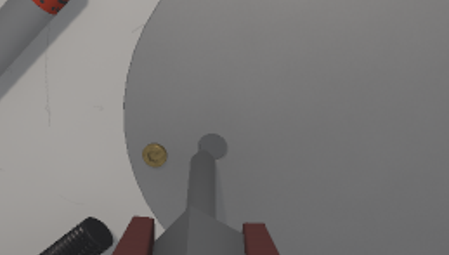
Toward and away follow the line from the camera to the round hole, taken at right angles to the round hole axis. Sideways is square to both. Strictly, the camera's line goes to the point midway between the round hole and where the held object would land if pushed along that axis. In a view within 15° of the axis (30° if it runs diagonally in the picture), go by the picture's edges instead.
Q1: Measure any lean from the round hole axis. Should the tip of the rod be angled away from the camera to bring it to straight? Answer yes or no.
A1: yes
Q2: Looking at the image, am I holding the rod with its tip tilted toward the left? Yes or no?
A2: Yes
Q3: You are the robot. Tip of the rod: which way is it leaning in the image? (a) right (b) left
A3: b
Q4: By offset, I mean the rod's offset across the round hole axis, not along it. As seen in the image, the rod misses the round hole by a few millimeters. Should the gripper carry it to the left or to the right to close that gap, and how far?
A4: To the right, 1.2 mm
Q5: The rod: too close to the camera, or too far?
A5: Too far
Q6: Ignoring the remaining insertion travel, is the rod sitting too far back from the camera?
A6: Yes.
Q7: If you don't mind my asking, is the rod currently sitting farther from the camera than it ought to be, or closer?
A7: farther
